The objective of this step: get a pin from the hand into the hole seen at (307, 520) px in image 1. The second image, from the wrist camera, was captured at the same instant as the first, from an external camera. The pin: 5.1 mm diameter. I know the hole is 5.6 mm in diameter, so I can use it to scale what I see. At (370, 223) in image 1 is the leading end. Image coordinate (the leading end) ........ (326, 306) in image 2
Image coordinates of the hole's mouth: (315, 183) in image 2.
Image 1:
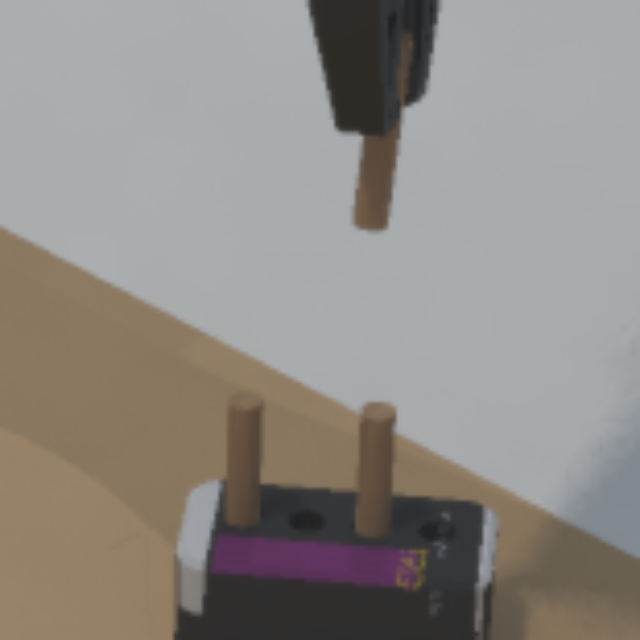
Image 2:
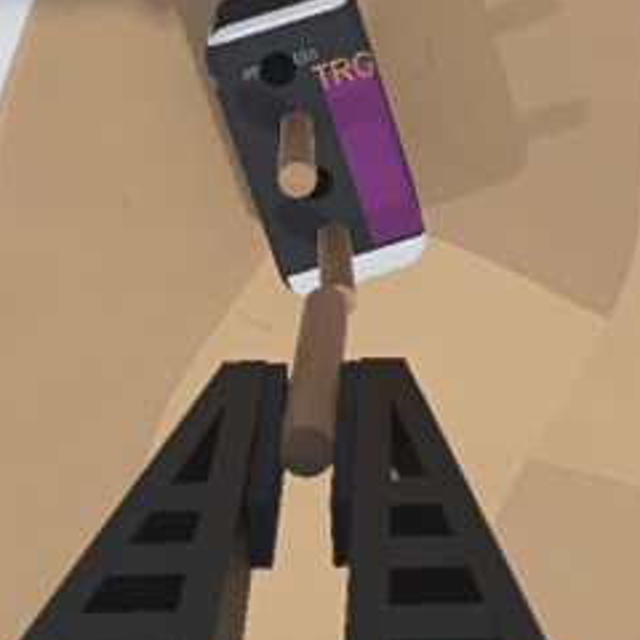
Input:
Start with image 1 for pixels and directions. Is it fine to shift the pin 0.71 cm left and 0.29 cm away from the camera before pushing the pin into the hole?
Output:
No. Swing the pin's back end 4° left and 4° toward the camera, pivoting on its leading end. Then make that move, and push it straight in.

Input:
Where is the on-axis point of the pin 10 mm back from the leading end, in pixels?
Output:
(378, 160)

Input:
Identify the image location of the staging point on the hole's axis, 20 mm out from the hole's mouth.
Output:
(312, 406)

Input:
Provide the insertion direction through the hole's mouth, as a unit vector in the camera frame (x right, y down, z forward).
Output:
[-0.04, 0.86, 0.51]

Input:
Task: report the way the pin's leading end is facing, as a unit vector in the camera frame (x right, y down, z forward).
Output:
[-0.12, 0.89, 0.45]

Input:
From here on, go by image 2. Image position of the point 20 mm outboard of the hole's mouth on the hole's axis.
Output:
(318, 240)

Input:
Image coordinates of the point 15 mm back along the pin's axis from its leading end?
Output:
(317, 373)

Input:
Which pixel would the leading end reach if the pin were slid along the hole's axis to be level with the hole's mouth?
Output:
(316, 137)

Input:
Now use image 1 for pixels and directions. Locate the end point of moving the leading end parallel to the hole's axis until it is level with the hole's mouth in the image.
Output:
(354, 533)

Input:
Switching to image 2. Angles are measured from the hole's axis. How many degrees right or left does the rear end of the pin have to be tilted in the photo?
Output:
5° right.

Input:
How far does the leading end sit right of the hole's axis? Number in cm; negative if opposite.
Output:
0.06

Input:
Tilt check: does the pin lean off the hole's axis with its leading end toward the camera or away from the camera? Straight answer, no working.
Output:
away

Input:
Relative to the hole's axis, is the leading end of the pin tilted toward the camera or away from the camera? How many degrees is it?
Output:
3° away
